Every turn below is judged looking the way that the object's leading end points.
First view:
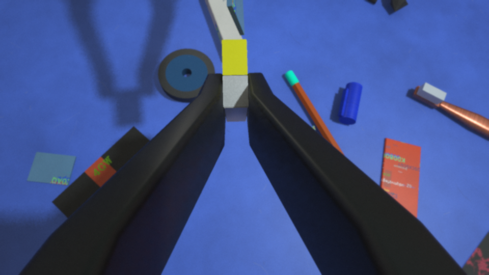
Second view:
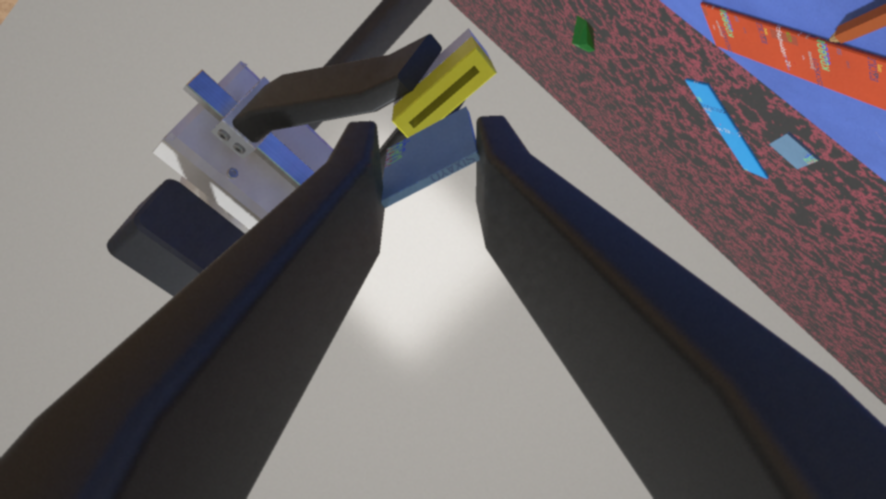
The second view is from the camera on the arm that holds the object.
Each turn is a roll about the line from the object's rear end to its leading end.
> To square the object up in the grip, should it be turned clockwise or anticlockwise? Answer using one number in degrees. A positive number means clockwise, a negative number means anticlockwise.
27
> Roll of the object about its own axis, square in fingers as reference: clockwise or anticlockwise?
anticlockwise
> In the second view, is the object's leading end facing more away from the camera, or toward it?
away
